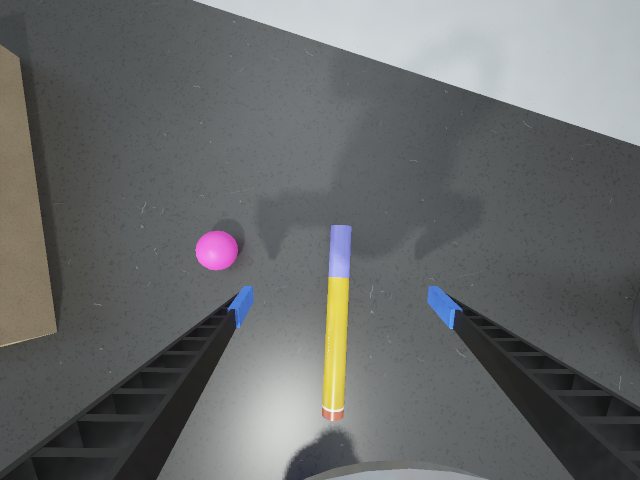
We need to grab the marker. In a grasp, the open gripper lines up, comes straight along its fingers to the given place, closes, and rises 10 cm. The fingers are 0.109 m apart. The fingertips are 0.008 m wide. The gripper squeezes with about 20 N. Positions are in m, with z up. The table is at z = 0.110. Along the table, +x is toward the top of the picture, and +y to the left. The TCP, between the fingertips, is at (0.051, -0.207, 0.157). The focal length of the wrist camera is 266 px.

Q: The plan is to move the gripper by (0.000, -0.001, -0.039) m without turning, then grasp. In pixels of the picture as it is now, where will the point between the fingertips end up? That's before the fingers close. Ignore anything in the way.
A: (338, 289)

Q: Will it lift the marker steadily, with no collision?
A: Yes

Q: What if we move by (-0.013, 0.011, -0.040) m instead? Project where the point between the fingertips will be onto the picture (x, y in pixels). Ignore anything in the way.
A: (322, 306)

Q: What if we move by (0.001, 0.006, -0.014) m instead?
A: (330, 290)

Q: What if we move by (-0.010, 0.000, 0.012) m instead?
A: (342, 313)
